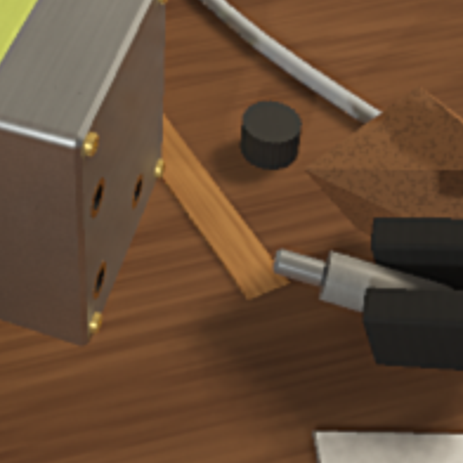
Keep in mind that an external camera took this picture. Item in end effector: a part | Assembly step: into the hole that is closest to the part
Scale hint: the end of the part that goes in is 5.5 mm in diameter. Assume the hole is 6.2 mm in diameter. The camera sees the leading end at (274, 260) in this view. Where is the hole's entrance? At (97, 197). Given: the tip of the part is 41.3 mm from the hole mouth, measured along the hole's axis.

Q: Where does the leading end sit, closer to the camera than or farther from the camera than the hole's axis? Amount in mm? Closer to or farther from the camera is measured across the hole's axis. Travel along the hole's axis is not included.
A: Unclear from this view: somewhere between 1.0 mm closer and 10.0 mm farther. A closer look or another angle would help.
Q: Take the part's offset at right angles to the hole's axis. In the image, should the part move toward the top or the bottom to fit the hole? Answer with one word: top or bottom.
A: top
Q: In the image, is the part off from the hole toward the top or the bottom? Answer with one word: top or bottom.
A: bottom
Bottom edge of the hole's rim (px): (94, 210)
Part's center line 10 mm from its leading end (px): (320, 273)
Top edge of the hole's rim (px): (101, 184)
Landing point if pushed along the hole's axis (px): (96, 209)
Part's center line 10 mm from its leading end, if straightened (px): (320, 273)
